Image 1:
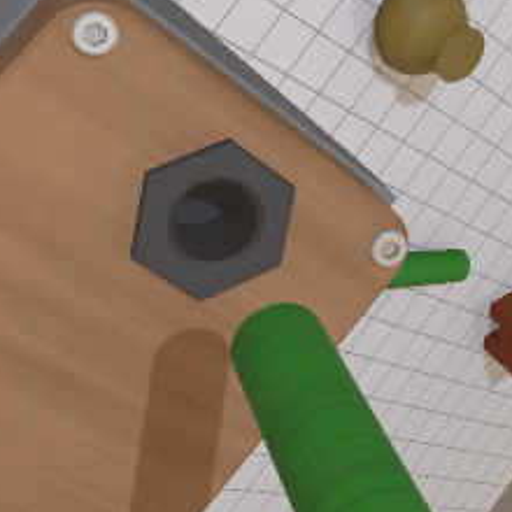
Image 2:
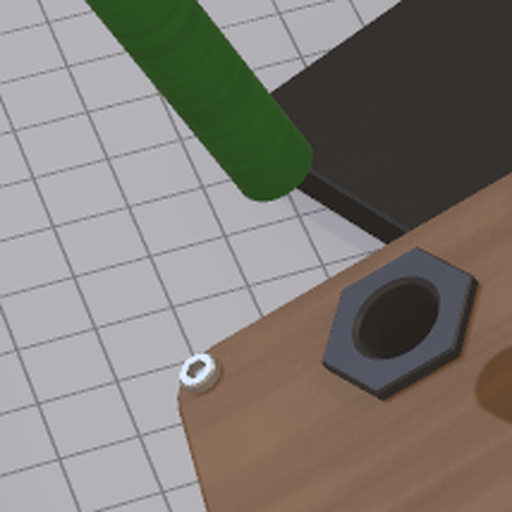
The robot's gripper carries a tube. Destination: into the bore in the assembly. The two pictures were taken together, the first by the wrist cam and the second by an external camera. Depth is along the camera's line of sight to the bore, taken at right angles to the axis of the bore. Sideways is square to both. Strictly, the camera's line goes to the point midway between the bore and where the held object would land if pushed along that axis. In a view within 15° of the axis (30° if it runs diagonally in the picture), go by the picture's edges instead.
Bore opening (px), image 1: [216, 223]
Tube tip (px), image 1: [277, 345]
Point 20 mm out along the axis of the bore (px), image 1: [243, 270]
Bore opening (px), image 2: [396, 318]
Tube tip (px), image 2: [275, 167]
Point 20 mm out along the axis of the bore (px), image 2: [332, 244]
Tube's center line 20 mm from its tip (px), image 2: [210, 87]
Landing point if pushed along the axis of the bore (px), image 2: [406, 319]
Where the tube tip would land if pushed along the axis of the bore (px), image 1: [218, 235]
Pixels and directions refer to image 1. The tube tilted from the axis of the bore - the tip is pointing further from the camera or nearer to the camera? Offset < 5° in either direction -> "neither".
neither
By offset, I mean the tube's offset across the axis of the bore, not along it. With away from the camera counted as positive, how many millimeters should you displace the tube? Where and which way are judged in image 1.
-1.9 mm
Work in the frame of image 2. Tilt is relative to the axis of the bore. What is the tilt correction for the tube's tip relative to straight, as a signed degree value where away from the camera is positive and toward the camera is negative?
-3°
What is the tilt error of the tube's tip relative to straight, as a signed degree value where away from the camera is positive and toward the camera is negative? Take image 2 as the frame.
+3°
